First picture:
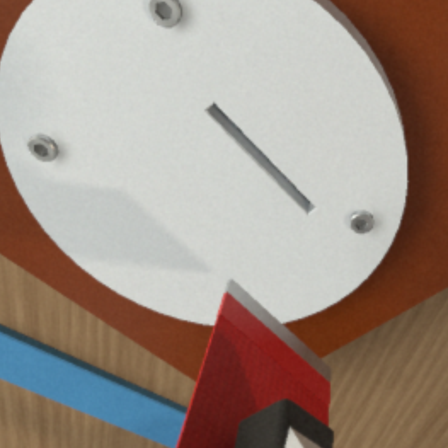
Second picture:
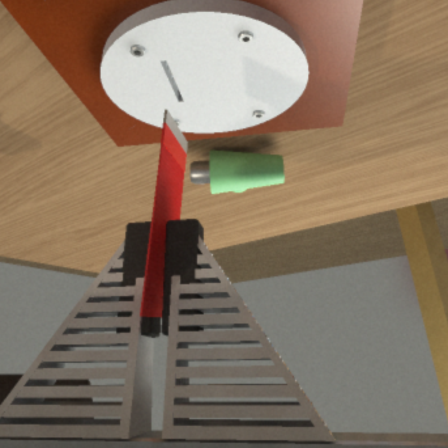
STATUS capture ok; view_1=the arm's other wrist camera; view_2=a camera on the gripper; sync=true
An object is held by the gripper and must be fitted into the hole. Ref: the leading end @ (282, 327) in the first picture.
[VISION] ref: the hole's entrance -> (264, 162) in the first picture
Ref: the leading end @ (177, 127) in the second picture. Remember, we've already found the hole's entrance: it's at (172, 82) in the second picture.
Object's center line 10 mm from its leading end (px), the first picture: (277, 364)

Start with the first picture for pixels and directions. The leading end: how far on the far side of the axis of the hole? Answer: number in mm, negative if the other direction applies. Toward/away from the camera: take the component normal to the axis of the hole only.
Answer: 14
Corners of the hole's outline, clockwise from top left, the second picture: (160, 61), (165, 61), (183, 101), (178, 102)
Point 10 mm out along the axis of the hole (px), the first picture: (257, 191)
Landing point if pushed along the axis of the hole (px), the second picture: (179, 55)
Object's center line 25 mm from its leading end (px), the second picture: (168, 210)

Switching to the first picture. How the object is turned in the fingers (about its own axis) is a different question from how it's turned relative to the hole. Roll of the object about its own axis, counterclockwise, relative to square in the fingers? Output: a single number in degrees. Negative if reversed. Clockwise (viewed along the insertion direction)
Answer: 0
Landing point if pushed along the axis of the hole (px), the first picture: (295, 235)
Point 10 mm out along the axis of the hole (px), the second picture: (171, 106)
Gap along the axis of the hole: 27 mm

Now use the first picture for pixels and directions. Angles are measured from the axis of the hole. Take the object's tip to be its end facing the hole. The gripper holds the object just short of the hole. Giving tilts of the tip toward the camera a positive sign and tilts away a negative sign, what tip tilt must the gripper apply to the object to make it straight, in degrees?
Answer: +7°

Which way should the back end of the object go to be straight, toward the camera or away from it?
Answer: Away from the camera, by 7°.
